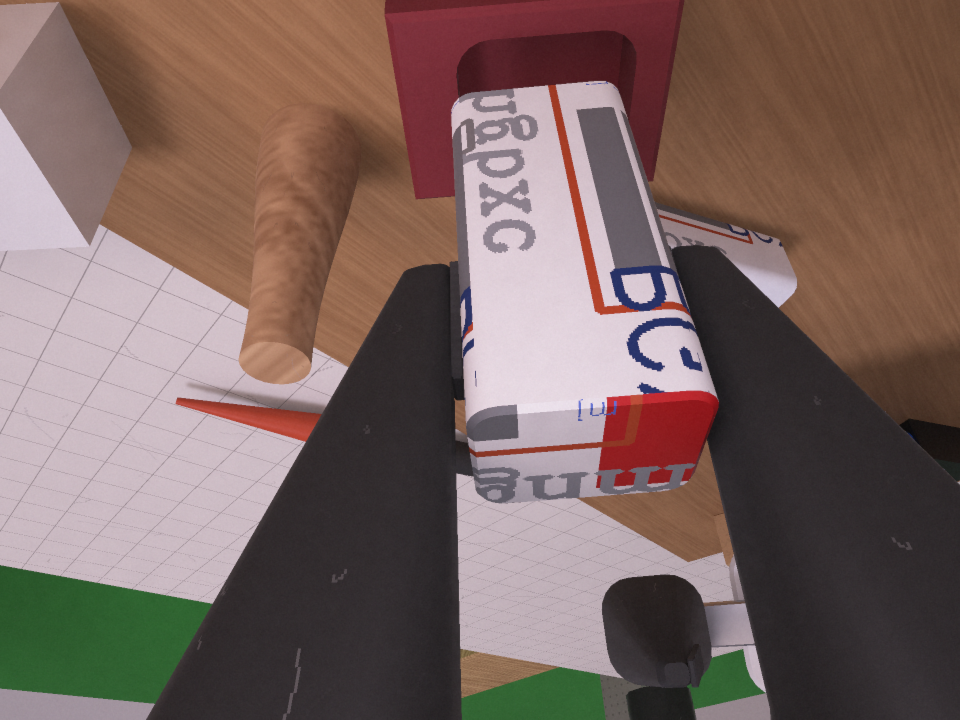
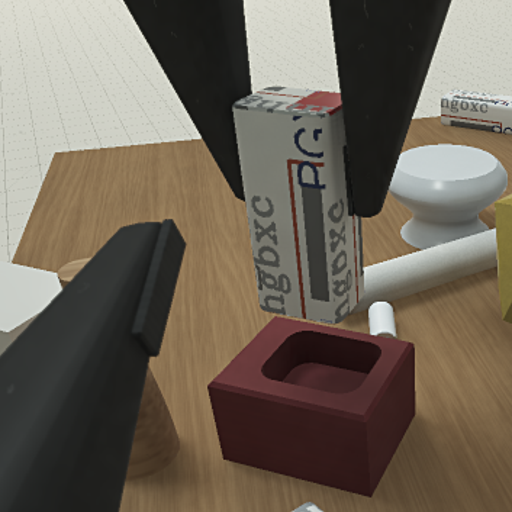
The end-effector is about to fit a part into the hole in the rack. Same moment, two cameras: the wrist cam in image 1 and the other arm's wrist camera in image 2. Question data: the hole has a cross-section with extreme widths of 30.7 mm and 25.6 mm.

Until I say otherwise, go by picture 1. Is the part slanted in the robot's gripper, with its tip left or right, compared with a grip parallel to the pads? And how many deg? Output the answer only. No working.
Left, 1°
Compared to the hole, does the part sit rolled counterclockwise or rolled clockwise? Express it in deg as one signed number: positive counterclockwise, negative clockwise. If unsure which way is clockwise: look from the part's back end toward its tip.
0
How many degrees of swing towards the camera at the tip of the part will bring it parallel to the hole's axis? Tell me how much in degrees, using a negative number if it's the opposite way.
1
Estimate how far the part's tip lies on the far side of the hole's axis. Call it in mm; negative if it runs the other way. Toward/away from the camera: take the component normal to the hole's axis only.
-4.8
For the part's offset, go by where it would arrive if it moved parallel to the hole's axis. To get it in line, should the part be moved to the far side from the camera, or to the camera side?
To the far side from the camera, 4.8 mm.
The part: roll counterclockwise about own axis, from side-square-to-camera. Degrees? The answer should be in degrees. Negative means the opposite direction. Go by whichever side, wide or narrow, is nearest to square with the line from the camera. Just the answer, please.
-8
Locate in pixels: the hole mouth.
[545, 105]
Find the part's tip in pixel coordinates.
[535, 143]
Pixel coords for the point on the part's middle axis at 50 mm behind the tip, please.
[579, 403]
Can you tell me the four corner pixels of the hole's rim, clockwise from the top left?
[453, 42], [641, 27], [624, 158], [465, 170]
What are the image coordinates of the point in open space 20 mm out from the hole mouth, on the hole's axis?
[558, 176]
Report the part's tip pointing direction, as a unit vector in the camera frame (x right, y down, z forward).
[-0.05, -0.79, 0.61]
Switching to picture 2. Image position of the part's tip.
[313, 300]
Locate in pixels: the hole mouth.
[322, 360]
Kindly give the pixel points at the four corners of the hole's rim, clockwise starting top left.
[296, 327], [387, 345], [352, 397], [253, 375]
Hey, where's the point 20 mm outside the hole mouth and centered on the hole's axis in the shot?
[316, 301]
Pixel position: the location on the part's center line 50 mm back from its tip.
[298, 128]
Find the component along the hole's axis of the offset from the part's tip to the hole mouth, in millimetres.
17.1 mm
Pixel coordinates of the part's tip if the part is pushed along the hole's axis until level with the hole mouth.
[318, 349]
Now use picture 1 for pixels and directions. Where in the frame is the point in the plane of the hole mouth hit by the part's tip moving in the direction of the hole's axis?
[526, 84]
